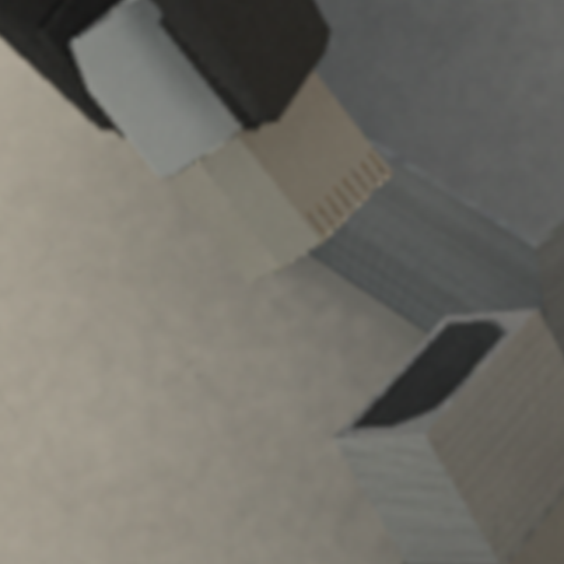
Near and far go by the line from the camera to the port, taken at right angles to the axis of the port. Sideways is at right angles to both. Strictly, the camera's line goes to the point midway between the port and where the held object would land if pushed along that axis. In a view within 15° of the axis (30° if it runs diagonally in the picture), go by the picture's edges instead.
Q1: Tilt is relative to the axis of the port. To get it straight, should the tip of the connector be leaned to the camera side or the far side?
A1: Lean it 11° to the far side.
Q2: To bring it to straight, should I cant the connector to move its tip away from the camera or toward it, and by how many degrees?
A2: Tip away from the camera, 11°
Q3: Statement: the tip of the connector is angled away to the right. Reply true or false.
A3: true
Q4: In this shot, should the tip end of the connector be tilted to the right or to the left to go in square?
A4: It should be tilted to the left.
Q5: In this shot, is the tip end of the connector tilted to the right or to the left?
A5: It's tilted to the right.
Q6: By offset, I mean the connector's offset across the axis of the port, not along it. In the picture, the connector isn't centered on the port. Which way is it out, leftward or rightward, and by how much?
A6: Leftward, 2.2 mm
